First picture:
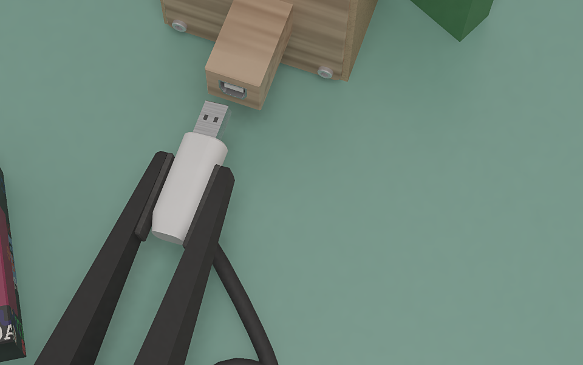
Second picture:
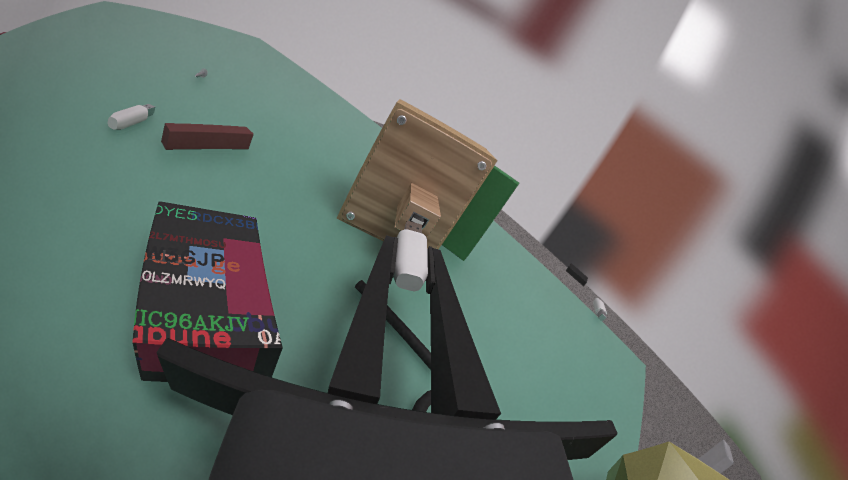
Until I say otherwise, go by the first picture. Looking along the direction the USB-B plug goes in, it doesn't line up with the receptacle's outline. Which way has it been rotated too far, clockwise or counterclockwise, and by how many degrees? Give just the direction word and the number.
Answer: counterclockwise 12
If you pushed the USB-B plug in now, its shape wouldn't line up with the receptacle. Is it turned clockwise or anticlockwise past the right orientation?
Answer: It's turned anticlockwise past it.
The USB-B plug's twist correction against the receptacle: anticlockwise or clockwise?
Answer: The twist correction is clockwise.
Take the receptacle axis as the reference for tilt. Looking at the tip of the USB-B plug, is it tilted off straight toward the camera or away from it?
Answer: Toward
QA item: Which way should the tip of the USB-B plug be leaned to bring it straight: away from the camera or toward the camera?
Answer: The tip should be leaned 2° away from the camera.
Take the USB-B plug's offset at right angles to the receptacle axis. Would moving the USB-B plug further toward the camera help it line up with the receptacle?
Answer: Yes
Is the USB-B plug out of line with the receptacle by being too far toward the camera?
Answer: No
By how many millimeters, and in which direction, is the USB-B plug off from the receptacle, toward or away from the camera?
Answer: 2.1 mm away from the camera
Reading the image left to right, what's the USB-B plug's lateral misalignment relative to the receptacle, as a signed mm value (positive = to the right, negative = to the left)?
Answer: -1.6 mm
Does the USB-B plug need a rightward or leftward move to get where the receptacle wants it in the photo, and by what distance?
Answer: Rightward, 1.6 mm
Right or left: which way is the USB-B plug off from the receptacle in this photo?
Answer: It's off to the left.
